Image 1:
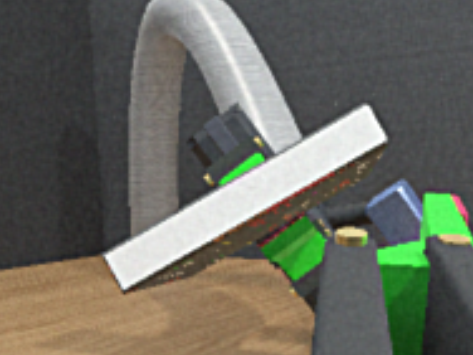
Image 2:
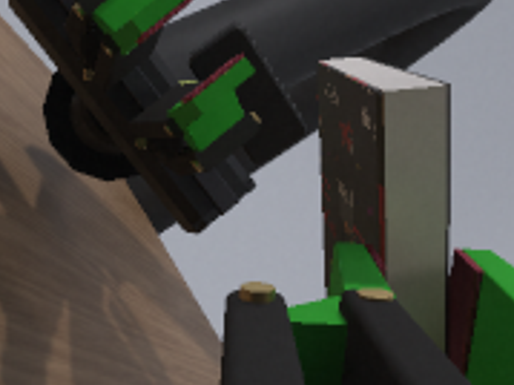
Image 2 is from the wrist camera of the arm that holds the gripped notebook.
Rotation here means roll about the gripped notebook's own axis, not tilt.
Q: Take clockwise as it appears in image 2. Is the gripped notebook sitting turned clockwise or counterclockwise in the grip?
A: counterclockwise

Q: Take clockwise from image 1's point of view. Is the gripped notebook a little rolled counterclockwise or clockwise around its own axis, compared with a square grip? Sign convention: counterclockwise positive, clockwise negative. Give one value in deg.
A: -8

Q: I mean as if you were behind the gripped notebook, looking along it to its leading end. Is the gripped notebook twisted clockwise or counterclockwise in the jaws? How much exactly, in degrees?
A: 8 degrees counterclockwise
